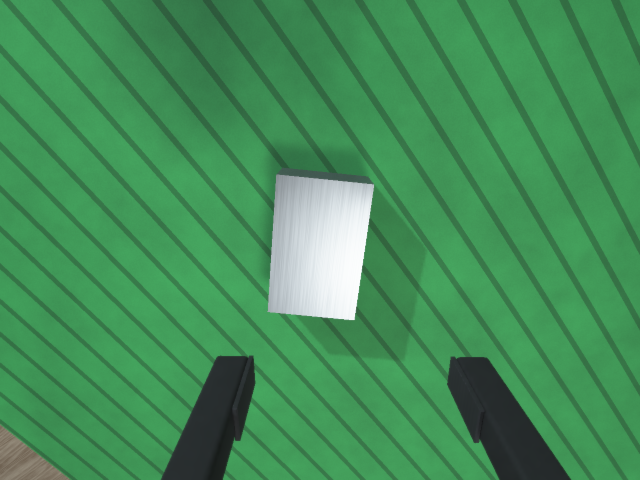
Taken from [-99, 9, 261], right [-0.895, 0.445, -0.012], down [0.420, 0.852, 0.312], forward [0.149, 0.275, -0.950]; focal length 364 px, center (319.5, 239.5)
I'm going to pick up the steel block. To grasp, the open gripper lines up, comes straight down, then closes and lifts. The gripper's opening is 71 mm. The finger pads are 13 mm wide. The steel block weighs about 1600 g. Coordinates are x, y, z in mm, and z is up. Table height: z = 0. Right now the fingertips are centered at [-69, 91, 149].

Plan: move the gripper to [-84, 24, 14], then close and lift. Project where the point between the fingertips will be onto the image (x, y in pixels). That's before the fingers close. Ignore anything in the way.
[315, 152]

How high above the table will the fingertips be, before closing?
14 mm

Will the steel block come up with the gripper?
No.

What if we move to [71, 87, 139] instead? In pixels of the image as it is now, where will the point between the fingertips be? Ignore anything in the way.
[60, 462]

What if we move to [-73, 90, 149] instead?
[359, 363]
